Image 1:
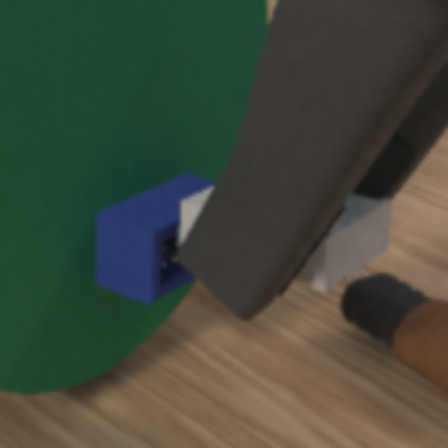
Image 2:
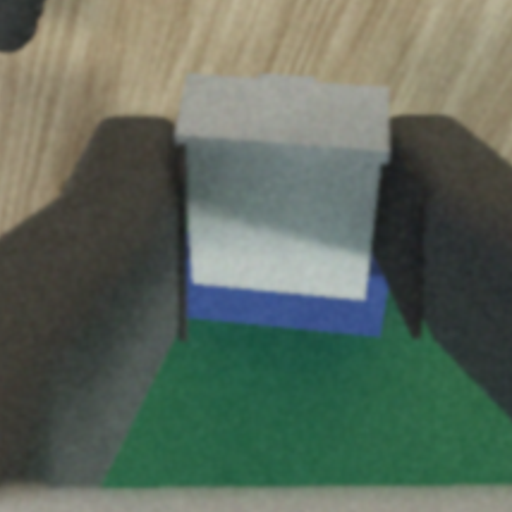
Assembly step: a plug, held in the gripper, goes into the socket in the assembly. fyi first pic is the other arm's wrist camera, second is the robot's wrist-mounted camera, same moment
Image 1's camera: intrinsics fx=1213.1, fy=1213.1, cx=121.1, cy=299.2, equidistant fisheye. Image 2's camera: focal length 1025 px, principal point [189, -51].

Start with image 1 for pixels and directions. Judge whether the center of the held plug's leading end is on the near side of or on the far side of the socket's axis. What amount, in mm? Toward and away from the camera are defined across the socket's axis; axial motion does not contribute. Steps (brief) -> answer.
Image 1: leading end at [214, 207], socket at [197, 245]
Image 2: leading end at [280, 262], socket at [287, 226]
Let g be the gap along the axis, d the offset away from image 1's camera, and s the offset downward in image 1
s ≈ -7.3 mm
In image 1 it looks 0.6 mm out along the axis: 0.85 g + 0.53 d + 0.01 s = 0.6
In image 2 it looks -0.6 mm across the axis (right is positive): -0.89 d + 0.46 s = -0.6
Solving: g = 2.7 mm, d = -3.1 mm
=> Near side, 3.1 mm

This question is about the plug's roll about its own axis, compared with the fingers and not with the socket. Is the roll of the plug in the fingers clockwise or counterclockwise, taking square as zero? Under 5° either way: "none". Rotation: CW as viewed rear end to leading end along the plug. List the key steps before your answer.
Across its leading end, its midline runs from [213, 230] to [214, 184]
Square in the fingers, that would run from [215, 229] to [212, 186]
So it's rolled about 8° clockwise
=> Clockwise

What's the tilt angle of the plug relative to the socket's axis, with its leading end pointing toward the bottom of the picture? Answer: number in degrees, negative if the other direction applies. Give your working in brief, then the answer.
Leading end at [214, 207]
20 mm back along its center line: [313, 232]
If it were straight, that would be at [311, 239]
The difference has a component of 7.7 px toward the top of the picture
At about 5.99 px/mm, that's 7.7 / 5.99 = 1.3 mm
Its rear end leans asin(1.3 / 20) = 4° that way, so its leading end points toward the bottom of the picture
=> 4
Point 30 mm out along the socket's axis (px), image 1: [342, 296]
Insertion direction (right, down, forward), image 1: [-0.77, -0.30, 0.56]
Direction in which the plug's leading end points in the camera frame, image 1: [-0.78, -0.24, 0.57]
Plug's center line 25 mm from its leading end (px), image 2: [283, 133]
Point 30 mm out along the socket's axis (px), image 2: [299, 61]
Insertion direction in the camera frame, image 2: [0.01, 0.81, 0.59]
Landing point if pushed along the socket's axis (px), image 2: [279, 275]
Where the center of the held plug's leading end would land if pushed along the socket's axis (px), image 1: [202, 203]
